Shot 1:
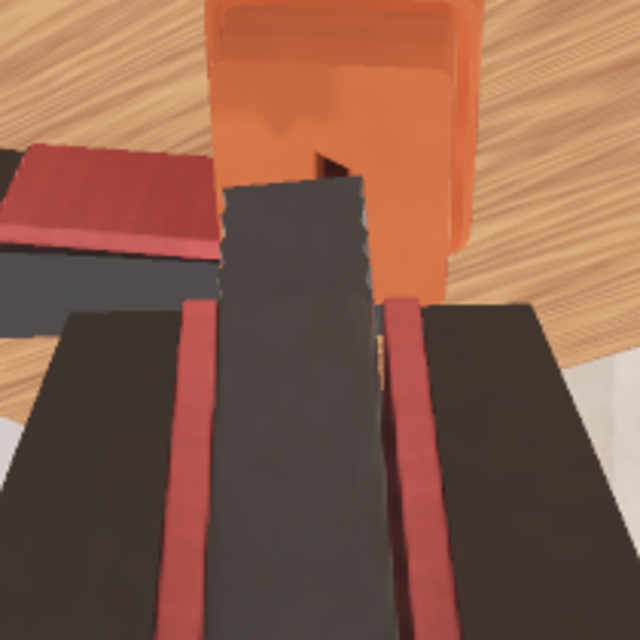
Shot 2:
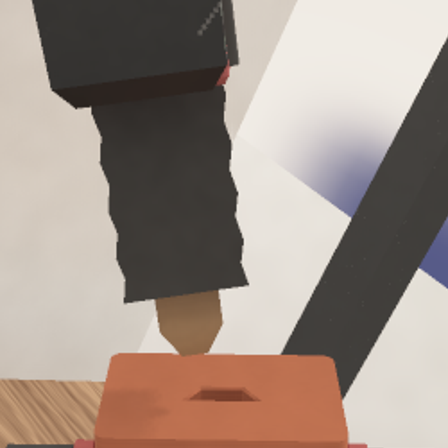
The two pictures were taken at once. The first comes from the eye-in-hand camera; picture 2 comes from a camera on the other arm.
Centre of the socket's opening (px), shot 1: x=332, y=189
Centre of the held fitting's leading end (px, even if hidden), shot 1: x=299, y=202
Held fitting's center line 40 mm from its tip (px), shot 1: x=306, y=609
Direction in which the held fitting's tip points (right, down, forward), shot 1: [-0.03, -0.54, 0.84]
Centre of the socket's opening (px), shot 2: x=221, y=393
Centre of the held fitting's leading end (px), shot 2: x=195, y=353
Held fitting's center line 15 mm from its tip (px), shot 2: x=167, y=165
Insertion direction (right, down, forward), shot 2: [-0.01, 0.86, 0.51]
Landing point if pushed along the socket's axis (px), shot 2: x=195, y=402
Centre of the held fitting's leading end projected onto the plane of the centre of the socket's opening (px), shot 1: x=306, y=162

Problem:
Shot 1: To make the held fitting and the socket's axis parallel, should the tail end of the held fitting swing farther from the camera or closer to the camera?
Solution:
Farther

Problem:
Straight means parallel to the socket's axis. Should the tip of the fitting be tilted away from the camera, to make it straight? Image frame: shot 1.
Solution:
No

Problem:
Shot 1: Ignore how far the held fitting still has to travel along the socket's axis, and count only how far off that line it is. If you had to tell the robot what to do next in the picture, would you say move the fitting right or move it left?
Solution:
I'd say move it right.

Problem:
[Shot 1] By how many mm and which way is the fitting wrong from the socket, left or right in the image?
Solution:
2.1 mm left

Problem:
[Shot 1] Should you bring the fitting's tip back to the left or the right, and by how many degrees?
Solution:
The right, 5.7°

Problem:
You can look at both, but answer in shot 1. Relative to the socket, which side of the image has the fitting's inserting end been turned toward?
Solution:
Left
